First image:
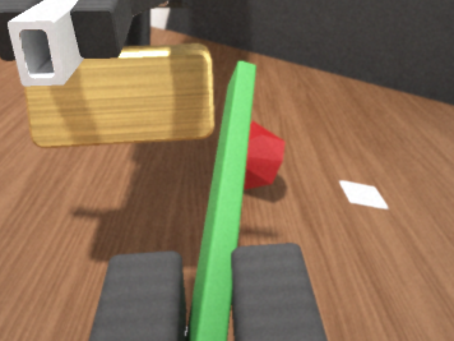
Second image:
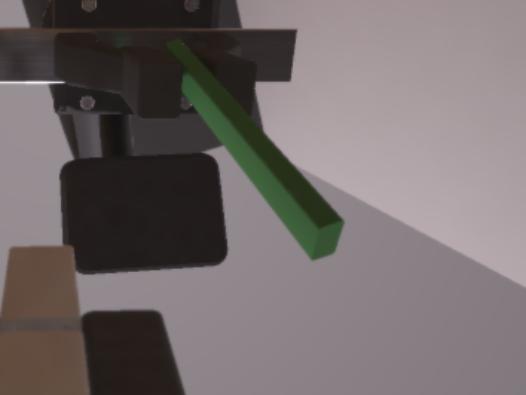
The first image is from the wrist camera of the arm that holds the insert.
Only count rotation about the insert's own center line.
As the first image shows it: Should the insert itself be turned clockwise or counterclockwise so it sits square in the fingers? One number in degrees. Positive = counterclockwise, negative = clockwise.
14
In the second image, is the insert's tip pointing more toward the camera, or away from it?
Toward
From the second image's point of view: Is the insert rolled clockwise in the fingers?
No
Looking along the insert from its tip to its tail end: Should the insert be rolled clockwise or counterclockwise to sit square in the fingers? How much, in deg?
Clockwise, 14°
